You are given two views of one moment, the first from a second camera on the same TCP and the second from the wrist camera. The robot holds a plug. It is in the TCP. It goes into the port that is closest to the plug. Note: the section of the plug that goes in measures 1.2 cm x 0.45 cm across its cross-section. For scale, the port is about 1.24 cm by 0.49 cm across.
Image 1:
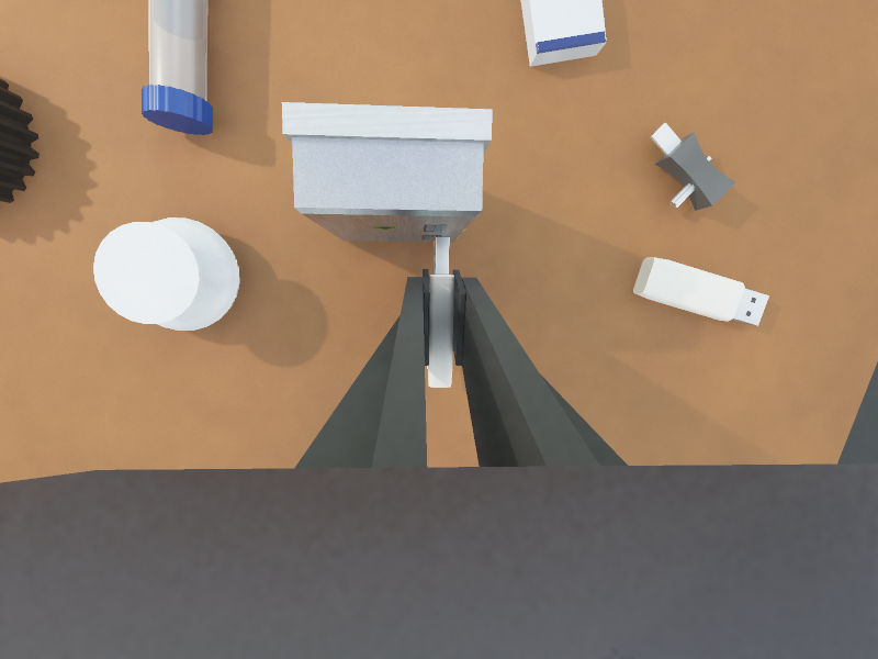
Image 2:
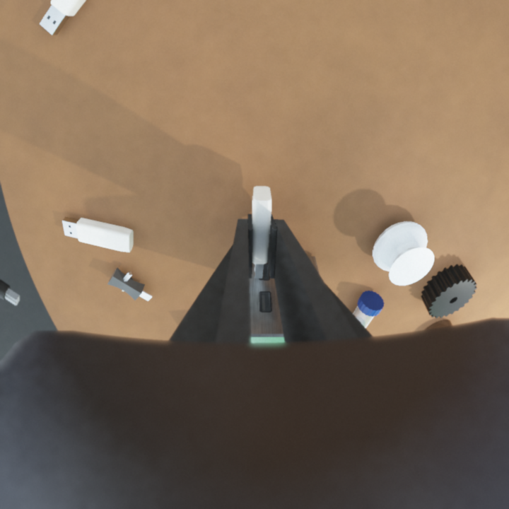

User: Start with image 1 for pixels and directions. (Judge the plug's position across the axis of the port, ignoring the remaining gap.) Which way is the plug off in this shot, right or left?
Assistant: It's off to the right.
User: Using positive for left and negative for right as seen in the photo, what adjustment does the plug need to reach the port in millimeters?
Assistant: +3.4 mm
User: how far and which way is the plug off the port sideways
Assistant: 3.4 mm right
